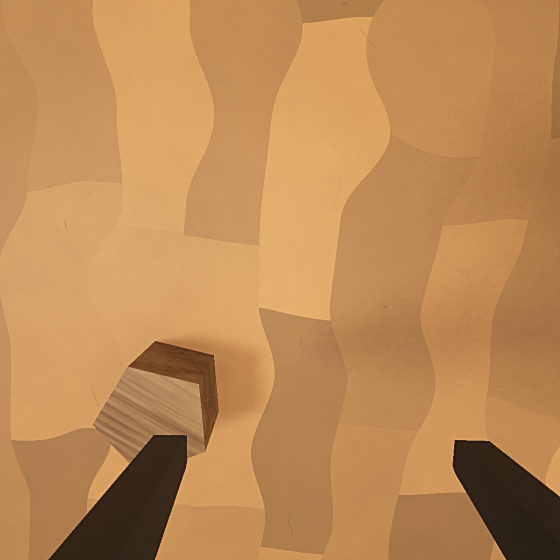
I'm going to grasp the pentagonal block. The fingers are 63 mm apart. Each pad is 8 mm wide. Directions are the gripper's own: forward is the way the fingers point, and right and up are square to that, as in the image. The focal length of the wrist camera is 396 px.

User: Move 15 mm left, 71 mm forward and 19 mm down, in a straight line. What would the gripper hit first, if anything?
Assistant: The pentagonal block

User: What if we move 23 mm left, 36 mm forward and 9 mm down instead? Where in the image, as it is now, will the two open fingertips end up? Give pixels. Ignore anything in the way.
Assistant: (144, 410) and (335, 414)

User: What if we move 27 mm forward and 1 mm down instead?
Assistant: (208, 399) and (414, 403)
